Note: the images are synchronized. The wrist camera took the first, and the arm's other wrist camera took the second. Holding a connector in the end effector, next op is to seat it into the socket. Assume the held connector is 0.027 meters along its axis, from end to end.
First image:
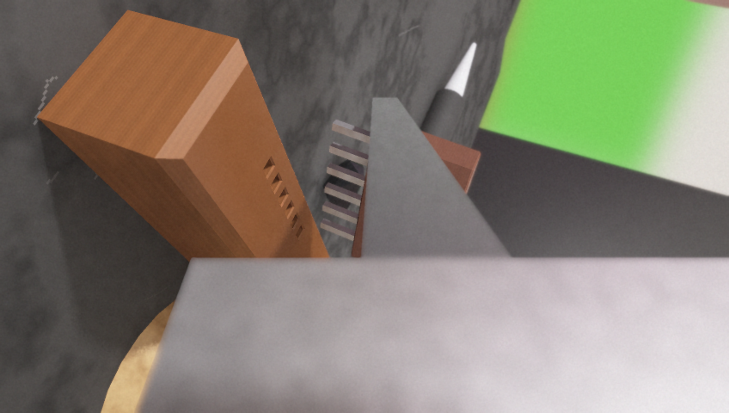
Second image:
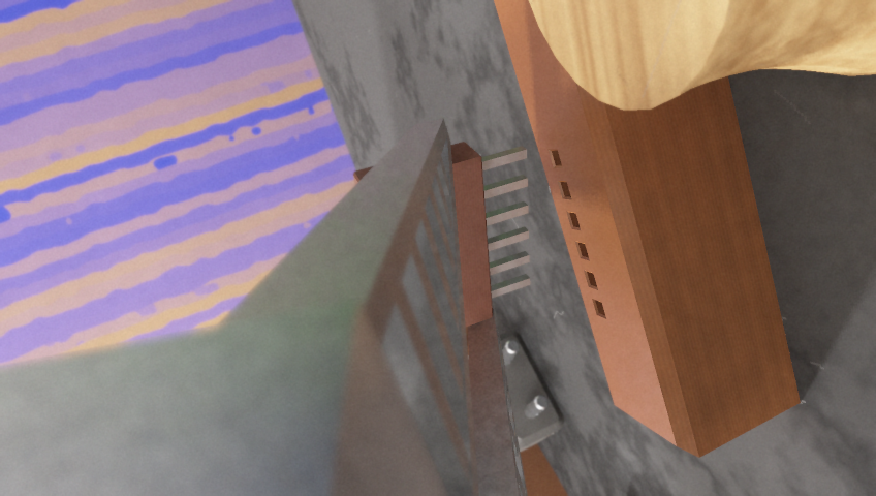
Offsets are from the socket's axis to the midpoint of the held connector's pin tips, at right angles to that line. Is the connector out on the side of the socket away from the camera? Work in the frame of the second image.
Yes

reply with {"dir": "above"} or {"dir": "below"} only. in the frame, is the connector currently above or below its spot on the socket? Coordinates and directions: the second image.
{"dir": "above"}

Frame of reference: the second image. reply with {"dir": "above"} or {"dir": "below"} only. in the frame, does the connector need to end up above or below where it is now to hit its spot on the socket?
{"dir": "below"}

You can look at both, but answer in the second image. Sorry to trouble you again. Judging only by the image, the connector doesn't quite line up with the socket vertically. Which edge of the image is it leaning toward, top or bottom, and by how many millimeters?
Top, 5.6 mm

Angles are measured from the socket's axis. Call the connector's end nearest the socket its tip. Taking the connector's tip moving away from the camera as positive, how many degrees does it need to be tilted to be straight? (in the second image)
-2°

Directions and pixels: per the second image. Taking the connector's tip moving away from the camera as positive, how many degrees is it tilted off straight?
2°

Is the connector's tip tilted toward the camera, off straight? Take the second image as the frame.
No.

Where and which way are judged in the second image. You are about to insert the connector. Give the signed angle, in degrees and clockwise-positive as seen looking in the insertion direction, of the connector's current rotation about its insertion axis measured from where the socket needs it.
+24°

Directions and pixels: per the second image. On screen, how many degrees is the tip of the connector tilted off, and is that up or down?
4°, down

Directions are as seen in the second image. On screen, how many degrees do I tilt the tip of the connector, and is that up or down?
4°, up

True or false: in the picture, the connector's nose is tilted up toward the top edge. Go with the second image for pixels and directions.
False
